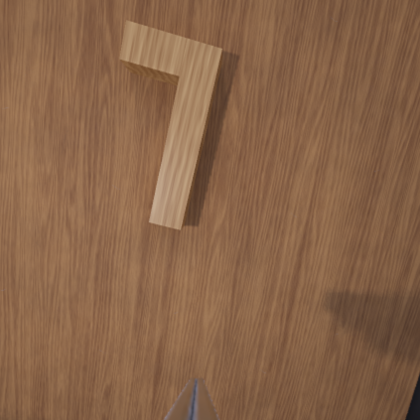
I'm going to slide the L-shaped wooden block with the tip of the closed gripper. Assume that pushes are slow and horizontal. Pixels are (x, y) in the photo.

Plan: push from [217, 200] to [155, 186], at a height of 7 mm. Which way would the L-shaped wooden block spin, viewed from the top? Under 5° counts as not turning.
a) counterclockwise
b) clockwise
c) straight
b
